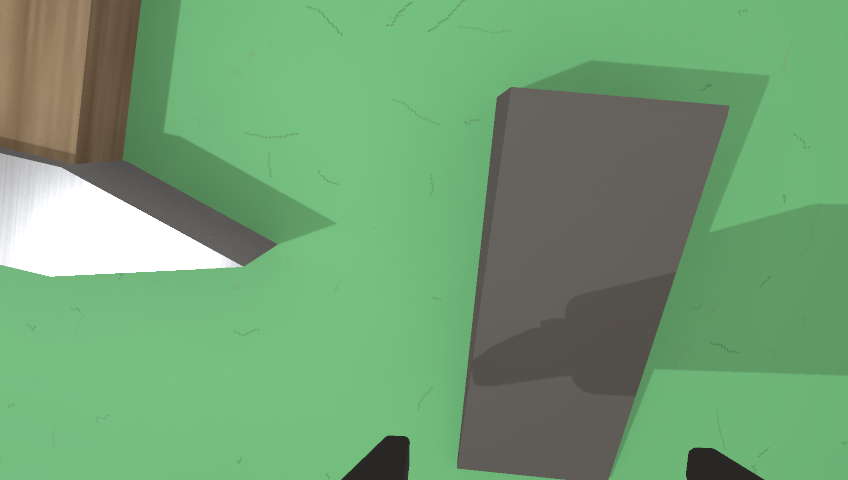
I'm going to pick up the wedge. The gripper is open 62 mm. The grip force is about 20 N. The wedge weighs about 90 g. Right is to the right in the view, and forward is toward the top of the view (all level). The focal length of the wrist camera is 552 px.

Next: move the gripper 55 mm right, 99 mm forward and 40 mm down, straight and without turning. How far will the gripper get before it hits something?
About 55 mm
